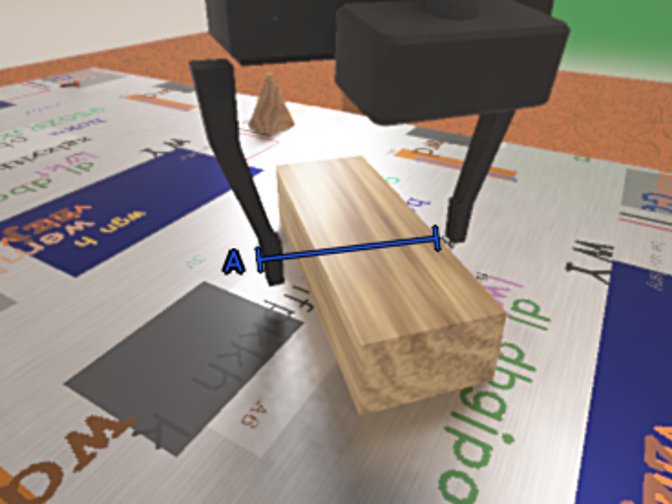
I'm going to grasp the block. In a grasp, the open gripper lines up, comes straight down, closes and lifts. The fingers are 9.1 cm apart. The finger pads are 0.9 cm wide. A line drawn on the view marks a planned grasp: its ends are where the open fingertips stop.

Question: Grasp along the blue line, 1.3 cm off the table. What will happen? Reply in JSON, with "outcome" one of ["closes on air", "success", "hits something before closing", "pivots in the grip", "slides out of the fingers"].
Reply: {"outcome": "success"}
